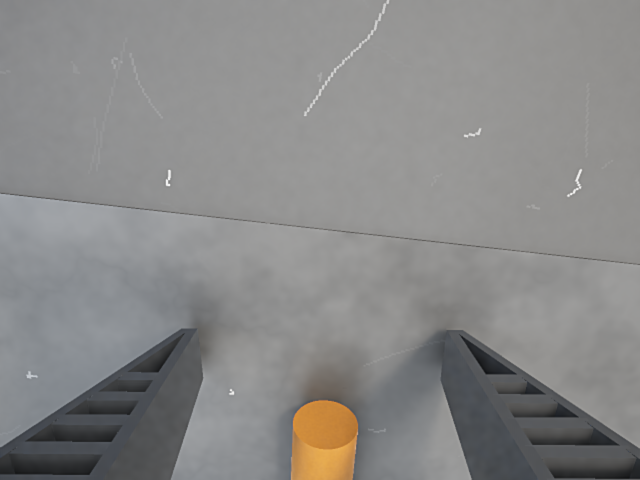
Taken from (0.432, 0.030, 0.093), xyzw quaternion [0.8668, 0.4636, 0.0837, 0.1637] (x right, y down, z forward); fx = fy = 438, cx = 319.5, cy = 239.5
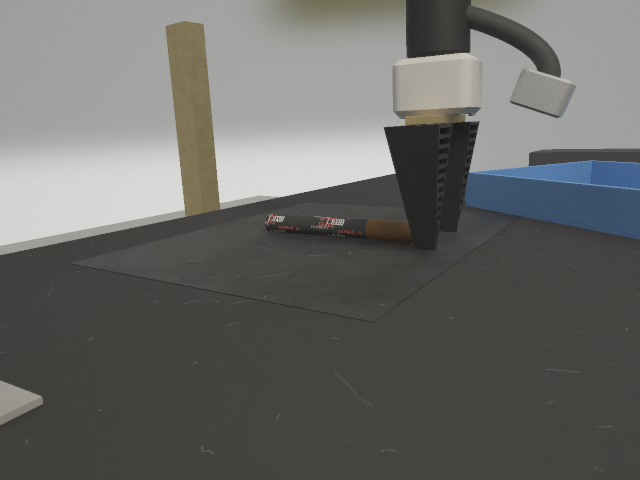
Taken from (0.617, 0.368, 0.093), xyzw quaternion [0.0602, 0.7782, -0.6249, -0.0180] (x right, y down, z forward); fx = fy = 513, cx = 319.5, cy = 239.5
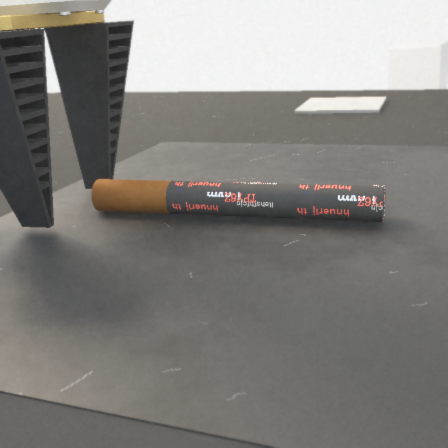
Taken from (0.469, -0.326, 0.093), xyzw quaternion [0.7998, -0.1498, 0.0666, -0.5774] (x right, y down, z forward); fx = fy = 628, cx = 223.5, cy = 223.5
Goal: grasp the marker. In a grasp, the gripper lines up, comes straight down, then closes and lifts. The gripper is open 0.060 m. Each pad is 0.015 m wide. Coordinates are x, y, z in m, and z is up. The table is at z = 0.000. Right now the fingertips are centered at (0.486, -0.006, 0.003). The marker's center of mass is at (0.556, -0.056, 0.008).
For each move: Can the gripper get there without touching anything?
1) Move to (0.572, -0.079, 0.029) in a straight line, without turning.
Yes
